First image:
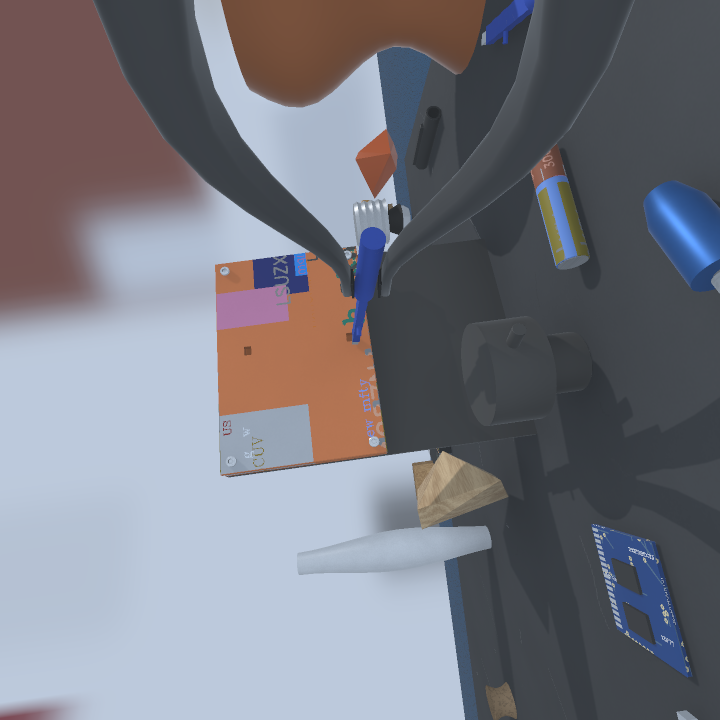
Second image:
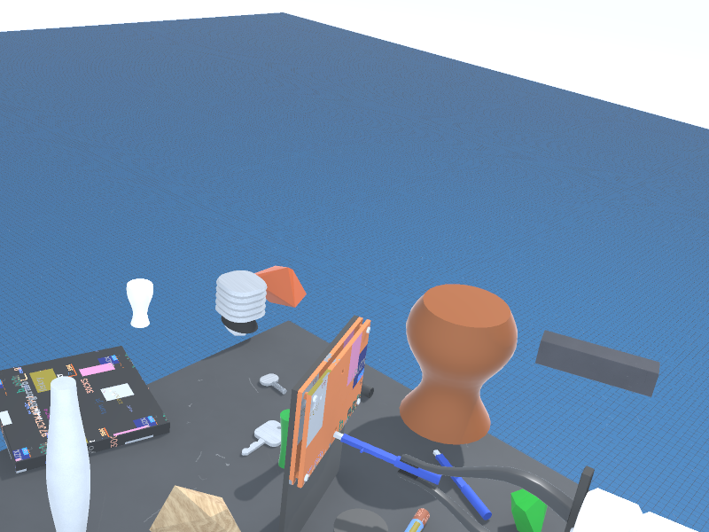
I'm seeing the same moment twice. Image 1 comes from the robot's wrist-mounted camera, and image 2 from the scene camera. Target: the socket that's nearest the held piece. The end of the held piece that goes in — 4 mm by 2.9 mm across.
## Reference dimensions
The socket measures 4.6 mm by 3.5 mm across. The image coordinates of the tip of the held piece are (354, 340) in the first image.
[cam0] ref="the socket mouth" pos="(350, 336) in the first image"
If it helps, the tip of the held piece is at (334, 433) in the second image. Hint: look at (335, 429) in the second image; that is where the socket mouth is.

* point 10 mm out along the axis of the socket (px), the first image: (349, 329)
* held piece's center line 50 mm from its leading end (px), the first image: (363, 291)
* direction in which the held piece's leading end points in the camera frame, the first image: [-0.08, 0.32, 0.94]
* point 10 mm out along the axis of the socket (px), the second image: (348, 433)
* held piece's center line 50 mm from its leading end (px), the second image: (397, 461)
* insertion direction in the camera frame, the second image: [-0.93, -0.25, 0.28]
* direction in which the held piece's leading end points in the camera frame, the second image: [-0.91, -0.35, 0.23]
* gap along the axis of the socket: 0.3 mm
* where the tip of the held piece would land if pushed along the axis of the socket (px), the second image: (334, 433)
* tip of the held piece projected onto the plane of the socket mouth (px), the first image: (355, 341)

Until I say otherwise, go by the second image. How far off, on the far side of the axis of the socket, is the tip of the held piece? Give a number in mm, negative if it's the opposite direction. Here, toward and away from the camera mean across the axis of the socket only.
-0.6

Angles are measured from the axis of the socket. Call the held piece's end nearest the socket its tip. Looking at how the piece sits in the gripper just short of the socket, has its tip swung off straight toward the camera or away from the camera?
Its tip has swung 4° toward the camera.

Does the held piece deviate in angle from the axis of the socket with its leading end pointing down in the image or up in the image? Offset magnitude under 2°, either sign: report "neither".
up

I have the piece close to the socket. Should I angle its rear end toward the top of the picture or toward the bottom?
Top

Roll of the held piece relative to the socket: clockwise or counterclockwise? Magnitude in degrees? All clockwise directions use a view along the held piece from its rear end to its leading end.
Unclear from this view: probably between 30° clockwise and 1° counterclockwise. A closer look or another angle would help.

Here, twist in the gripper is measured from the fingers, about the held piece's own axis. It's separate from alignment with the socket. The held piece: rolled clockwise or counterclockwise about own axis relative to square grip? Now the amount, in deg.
Unclear from this view: somewhere between 9° clockwise and 22° counterclockwise. I'd look again from closer, or from another side.
